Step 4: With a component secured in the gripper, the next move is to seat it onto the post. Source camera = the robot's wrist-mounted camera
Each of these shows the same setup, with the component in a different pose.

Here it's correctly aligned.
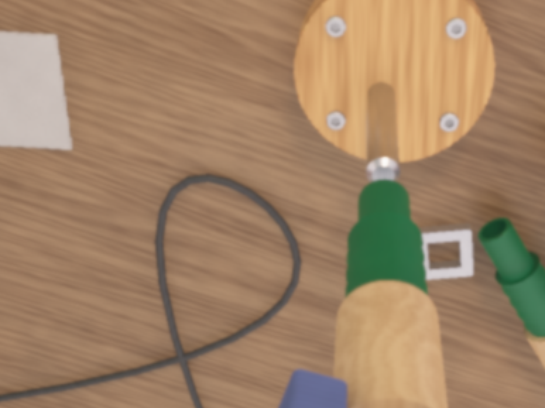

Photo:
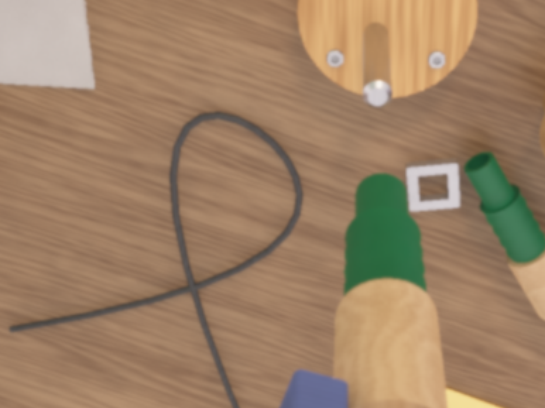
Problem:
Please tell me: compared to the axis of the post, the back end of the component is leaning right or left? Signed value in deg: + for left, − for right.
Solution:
-0.3
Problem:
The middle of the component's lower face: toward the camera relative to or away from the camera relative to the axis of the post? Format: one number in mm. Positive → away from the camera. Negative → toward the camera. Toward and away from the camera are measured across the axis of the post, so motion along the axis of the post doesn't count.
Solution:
2.7

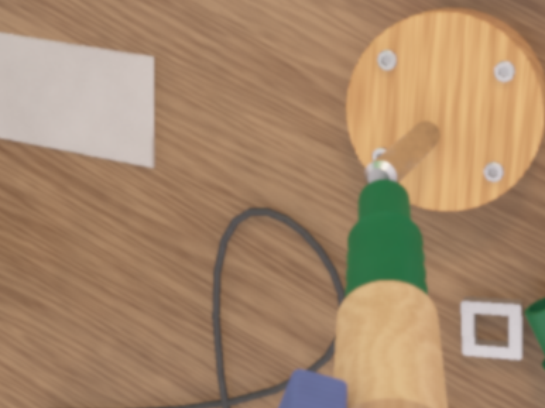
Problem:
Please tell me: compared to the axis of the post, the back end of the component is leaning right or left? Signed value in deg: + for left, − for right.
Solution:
-16.8
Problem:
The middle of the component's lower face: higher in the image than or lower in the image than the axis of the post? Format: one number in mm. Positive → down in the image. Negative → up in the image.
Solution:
3.6

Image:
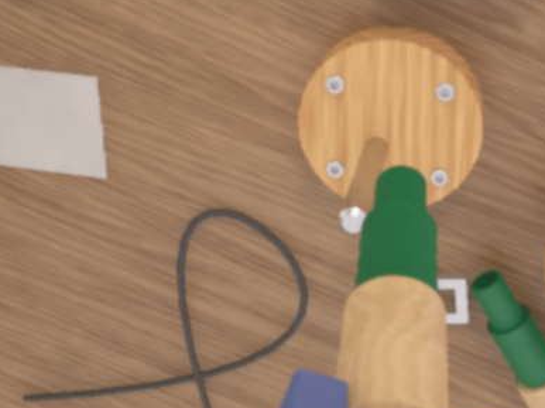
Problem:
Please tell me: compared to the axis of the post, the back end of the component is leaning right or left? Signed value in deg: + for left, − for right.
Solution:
-5.9
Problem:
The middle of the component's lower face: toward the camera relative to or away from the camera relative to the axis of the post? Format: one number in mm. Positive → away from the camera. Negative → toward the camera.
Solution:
-29.7

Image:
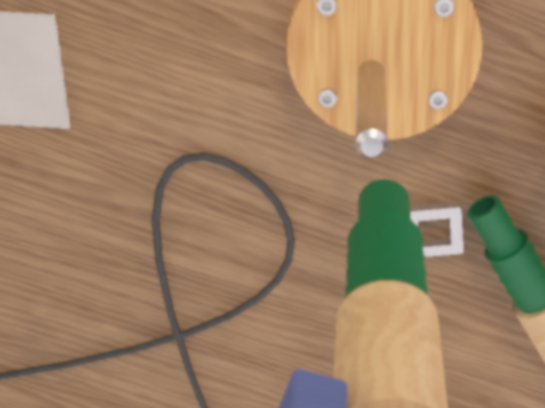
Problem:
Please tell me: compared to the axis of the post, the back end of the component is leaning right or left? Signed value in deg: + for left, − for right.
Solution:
0.0
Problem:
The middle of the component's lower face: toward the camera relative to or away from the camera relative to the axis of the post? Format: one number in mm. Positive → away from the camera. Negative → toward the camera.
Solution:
3.4

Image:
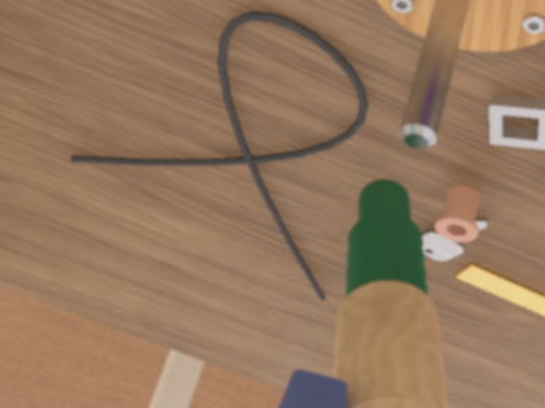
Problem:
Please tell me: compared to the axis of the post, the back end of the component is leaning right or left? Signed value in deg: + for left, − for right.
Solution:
-8.7
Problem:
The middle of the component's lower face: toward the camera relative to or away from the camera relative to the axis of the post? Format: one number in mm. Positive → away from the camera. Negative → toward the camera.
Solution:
20.7

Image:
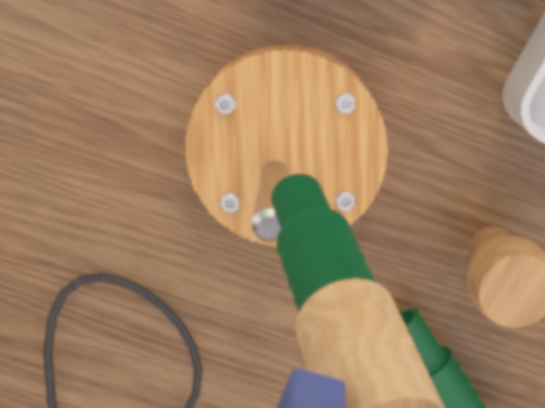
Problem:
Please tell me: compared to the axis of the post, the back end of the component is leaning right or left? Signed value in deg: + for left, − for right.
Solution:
-13.2
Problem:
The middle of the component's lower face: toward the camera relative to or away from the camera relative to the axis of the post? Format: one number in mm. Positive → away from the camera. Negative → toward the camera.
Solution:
-10.4

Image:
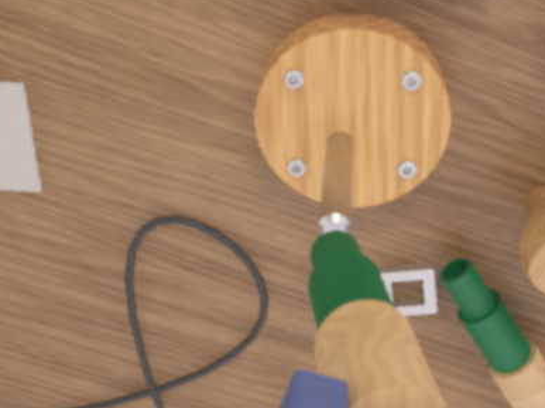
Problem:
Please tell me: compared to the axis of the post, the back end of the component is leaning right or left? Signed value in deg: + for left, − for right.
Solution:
-8.5
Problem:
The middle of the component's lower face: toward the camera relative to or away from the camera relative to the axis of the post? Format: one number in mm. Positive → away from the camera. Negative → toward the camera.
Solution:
-1.5
